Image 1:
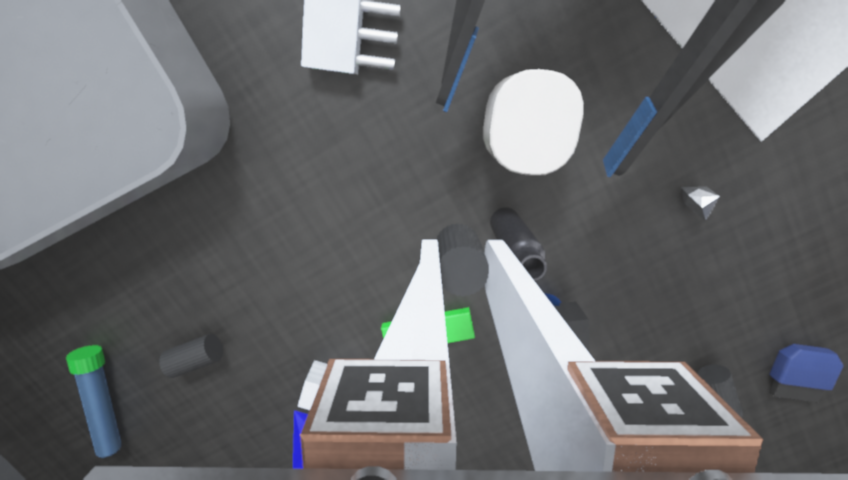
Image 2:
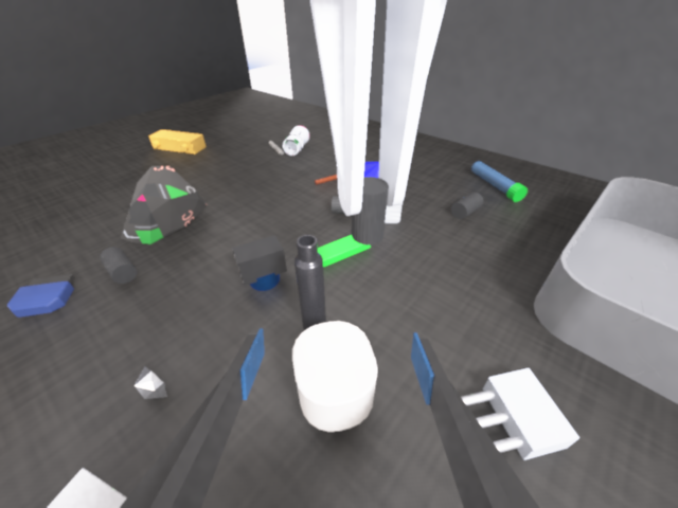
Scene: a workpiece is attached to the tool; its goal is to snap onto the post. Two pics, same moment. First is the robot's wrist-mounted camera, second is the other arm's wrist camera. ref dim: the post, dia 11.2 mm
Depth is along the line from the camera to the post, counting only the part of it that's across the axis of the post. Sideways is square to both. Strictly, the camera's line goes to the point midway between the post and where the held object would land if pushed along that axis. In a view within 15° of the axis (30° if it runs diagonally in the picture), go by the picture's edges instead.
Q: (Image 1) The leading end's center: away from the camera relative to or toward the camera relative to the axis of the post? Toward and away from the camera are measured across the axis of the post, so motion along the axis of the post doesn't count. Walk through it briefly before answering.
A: Image 1: leading end at [457, 244], post at [533, 268]
Image 2: leading end at [367, 235], post at [306, 240]
Let g be the gap along the axis, d the offset away from image 1's camera, and s the offset to the right in image 1
s ≈ -23.7 mm
In image 1 it looks -21.9 mm out along the axis: 0.4 g + 0.9 d + 0.14 s = -21.9
In image 2 it looks 0.3 mm out along the axis: 0.79 g + 0.5 d - 0.36 s = 0.3
Solving: g = 3.7 mm, d = -22.3 mm
So: toward
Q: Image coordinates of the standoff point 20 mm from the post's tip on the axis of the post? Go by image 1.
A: [544, 288]
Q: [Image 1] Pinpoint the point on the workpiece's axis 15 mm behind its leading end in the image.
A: [459, 257]
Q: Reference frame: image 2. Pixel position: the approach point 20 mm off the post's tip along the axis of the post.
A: [303, 209]
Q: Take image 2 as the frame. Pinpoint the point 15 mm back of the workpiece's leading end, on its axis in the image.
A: [368, 211]
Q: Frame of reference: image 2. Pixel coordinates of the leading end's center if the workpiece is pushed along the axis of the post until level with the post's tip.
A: [367, 240]
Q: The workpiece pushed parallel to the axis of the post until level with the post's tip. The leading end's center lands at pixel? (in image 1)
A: [456, 242]
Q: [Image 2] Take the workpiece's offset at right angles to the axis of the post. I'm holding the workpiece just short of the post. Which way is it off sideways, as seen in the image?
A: Right.
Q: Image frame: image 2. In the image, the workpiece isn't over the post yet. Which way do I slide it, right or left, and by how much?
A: Left, 32.4 mm
